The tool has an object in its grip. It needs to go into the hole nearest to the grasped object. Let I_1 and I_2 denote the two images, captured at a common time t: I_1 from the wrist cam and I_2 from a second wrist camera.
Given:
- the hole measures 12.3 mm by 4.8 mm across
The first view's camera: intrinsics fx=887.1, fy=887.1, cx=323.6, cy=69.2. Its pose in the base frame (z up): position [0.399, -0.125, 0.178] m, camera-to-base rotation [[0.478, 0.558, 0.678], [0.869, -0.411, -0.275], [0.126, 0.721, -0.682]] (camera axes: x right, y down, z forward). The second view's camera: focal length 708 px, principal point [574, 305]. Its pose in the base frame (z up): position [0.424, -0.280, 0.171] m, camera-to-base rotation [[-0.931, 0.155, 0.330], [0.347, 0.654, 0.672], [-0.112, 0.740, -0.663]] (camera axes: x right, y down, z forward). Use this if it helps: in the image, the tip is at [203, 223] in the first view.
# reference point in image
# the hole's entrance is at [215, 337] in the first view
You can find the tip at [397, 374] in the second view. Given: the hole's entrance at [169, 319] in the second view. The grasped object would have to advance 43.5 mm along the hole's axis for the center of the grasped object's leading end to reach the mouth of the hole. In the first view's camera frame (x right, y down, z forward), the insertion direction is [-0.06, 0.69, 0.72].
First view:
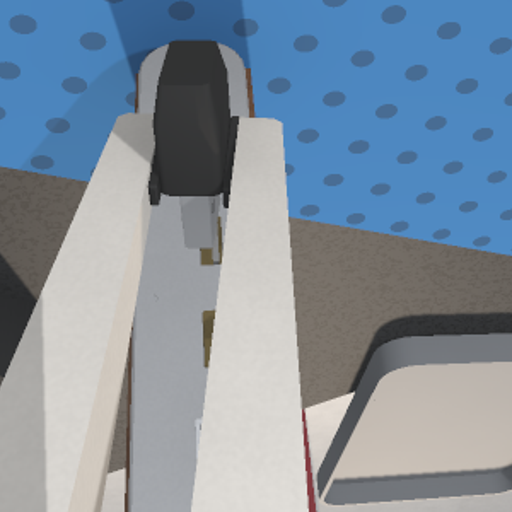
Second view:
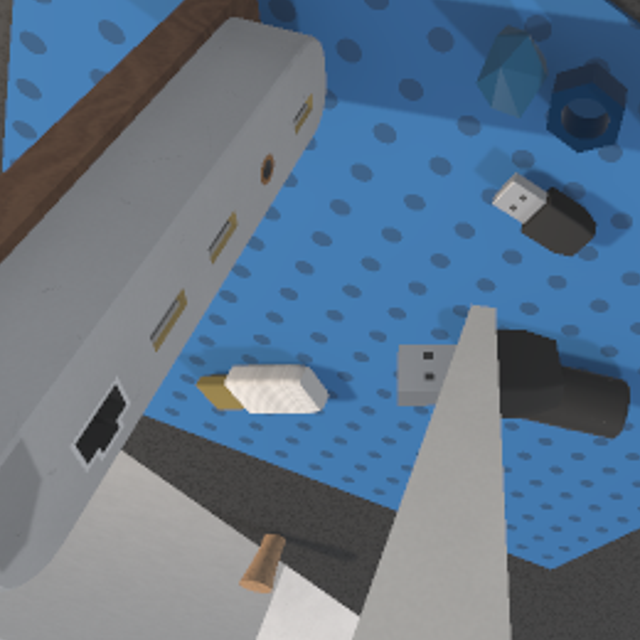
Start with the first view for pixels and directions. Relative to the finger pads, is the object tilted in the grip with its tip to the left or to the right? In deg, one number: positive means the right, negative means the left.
+3

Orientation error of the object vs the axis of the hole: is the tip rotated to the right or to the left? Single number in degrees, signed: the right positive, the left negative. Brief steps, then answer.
Tip at [203, 223]
30 mm back along its center line: [189, 66]
If it were straight, that would be at [195, 100]
The difference has a component of 5.2 px to the left
At about 7.12 px/mm, that's 5.2 / 7.12 = 0.7 mm
Its back end leans asin(0.7 / 30) = 1° that way, so its tip points to the right
=> +1

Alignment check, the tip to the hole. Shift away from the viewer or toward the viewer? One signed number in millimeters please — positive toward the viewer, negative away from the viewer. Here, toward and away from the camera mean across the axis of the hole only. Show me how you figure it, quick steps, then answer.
The first view: tip at [203, 223], hole at [215, 337]
The second view: tip at [397, 374], hole at [169, 319]
Let g be the gap along the axis, d the offset away from the first view's camera, and s the offset to the right in the first view
s ≈ -0.9 mm
In the first view it looks 18.1 mm out along the axis: 0.46 g + 0.89 d = 18.1
In the second view it looks 39.0 mm out along the axis: 0.91 g + 0.22 d + 0.34 s = 39.0
Solving: g = 43.7 mm, d = -2.3 mm
=> -2.3

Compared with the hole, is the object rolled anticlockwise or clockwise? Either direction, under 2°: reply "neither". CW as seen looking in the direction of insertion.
Clockwise

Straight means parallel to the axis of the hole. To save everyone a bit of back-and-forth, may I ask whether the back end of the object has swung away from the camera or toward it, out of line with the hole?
Away

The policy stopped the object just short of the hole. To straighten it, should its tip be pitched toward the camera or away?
Its tip should be pitched away from the camera.

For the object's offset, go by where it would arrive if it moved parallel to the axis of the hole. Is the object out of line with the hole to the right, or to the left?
left

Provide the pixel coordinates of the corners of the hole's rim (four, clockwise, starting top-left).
[202, 311], [226, 309], [229, 366], [204, 368]

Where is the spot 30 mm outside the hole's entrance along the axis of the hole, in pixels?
[211, 257]

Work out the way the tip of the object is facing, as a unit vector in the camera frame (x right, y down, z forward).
[0.00, 0.85, 0.53]

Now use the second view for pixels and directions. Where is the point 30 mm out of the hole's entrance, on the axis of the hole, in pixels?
[330, 353]

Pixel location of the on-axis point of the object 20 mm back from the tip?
[503, 373]

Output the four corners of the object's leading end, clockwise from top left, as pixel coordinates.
[398, 343], [398, 359], [397, 406], [397, 390]

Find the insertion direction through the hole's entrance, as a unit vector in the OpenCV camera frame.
[-0.97, -0.22, -0.08]

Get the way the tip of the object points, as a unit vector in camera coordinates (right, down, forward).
[-0.97, -0.01, -0.23]

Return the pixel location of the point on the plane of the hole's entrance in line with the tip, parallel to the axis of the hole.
[163, 324]

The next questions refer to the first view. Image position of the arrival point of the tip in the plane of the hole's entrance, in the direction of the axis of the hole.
[211, 347]

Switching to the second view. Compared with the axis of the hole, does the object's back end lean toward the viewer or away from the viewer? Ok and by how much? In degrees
Away, 7°

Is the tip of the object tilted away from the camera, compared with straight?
No

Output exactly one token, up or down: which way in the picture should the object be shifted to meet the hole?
up
